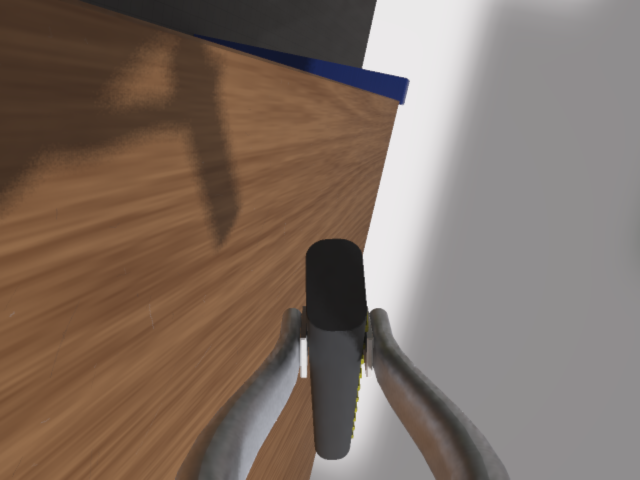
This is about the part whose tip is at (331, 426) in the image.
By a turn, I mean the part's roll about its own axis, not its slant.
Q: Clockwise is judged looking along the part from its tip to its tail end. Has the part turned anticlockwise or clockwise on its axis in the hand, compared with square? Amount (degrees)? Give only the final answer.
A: clockwise, 2°
